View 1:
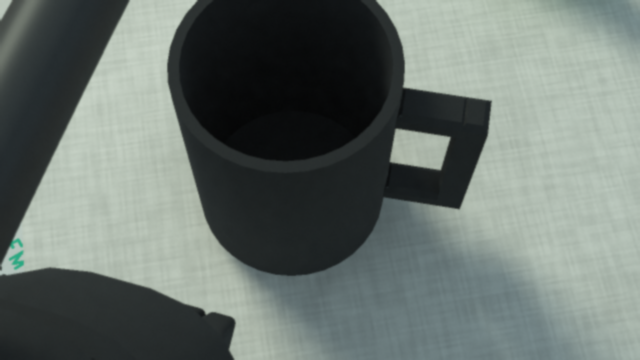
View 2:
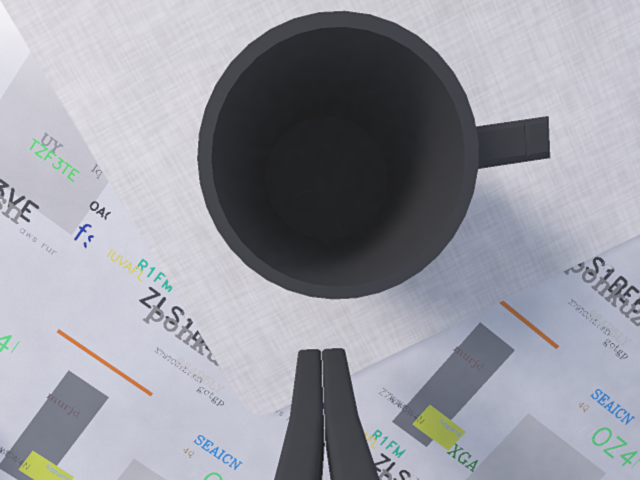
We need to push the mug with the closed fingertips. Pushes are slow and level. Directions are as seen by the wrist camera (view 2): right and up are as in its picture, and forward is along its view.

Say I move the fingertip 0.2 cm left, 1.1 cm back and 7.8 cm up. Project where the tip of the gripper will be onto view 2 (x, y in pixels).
(316, 170)

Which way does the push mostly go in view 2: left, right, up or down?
up

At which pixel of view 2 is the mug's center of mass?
(345, 173)

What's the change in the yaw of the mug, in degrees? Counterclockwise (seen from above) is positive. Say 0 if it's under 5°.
-19
